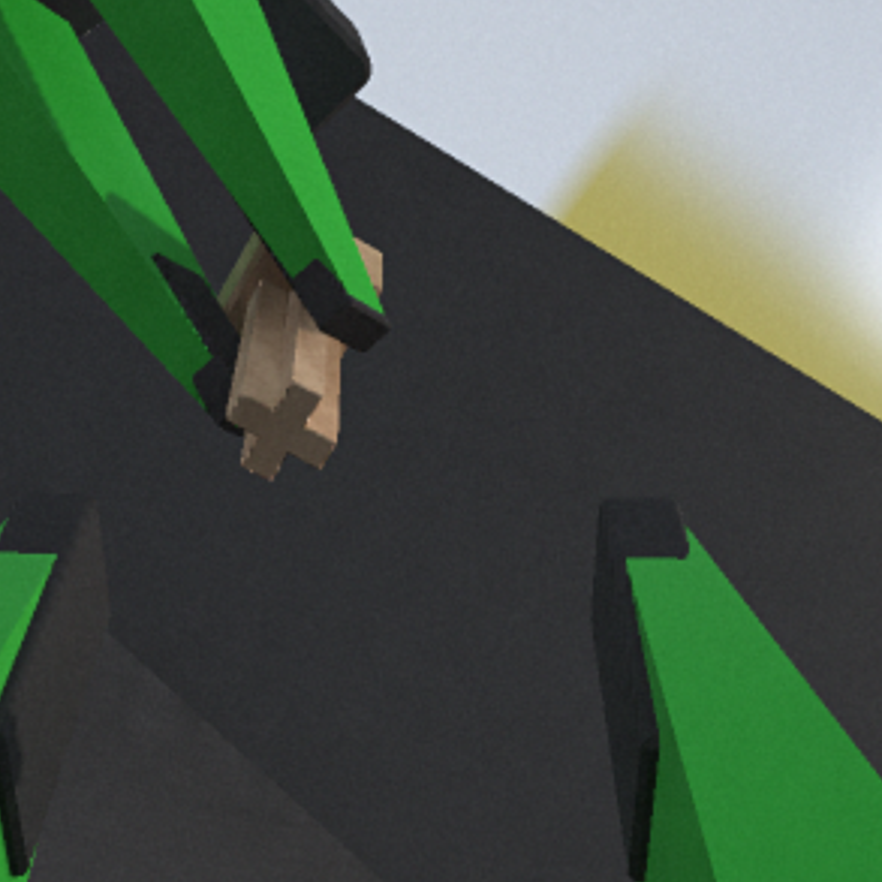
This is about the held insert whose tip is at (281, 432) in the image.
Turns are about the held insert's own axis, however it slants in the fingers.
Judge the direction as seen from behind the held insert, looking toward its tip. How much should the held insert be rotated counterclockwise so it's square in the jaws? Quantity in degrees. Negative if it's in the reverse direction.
15
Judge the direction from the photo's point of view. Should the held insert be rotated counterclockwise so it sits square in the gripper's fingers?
no
